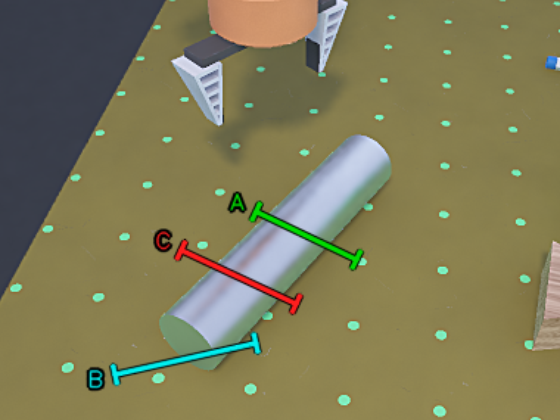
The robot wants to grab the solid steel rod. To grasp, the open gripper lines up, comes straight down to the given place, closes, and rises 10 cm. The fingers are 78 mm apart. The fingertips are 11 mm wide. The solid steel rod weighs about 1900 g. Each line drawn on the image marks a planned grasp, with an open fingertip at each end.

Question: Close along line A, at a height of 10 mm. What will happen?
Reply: It swings in the fingers, since they grip too far from its center of mass.
